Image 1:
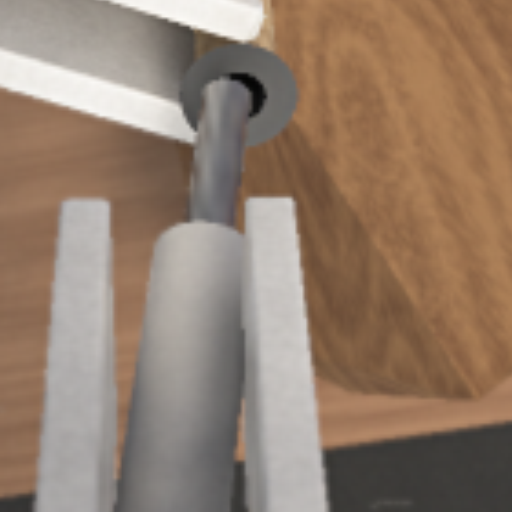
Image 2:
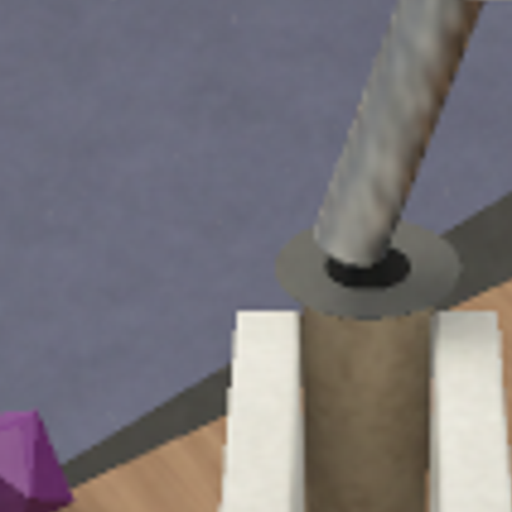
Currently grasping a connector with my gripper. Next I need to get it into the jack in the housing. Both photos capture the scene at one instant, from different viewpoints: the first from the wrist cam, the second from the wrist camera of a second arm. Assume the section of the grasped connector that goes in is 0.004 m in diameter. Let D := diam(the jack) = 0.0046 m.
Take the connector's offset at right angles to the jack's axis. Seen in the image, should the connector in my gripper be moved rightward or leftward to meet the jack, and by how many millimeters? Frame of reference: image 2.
Rightward, 1 mm

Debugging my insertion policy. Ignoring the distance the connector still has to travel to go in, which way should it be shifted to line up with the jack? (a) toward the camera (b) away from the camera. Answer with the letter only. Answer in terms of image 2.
b

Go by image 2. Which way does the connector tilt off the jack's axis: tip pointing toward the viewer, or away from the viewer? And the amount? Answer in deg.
Away, 1 deg

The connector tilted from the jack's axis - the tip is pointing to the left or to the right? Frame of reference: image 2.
Left
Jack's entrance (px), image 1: (238, 96)
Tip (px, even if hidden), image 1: (227, 91)
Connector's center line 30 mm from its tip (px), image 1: (188, 381)
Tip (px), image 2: (346, 250)
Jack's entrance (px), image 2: (367, 267)
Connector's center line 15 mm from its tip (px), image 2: (438, 8)
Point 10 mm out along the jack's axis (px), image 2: (368, 104)
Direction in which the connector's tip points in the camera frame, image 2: [-0.30, 0.75, 0.59]
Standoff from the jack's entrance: 2 mm
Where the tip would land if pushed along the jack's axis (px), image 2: (346, 283)
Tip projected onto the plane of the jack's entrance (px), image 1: (226, 79)
